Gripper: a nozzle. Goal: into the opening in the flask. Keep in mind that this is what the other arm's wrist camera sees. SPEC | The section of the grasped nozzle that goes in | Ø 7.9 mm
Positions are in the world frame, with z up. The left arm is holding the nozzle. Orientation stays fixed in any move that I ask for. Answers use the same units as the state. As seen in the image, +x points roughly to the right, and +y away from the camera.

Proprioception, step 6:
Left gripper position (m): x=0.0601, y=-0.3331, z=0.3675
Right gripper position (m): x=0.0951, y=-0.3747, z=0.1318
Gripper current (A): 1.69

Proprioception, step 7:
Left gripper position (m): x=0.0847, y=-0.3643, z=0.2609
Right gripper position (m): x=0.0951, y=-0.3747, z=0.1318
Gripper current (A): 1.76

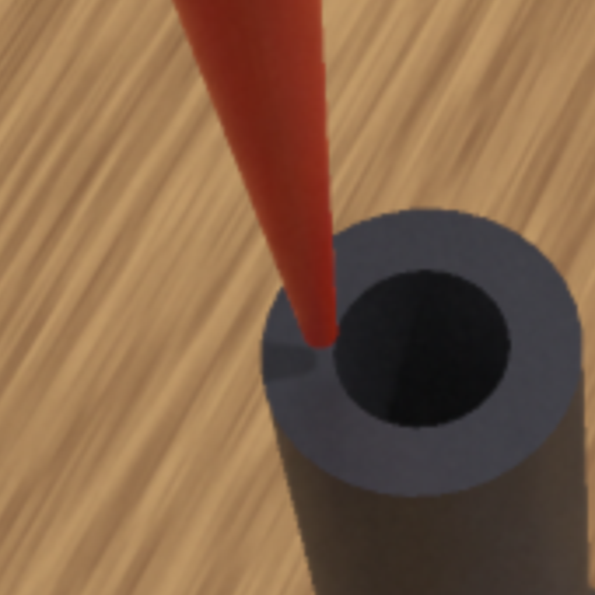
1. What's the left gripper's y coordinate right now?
-0.3643
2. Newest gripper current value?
1.76 A
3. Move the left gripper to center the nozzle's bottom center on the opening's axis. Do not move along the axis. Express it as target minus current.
x=0.0046, y=0.0002, z=0.0000
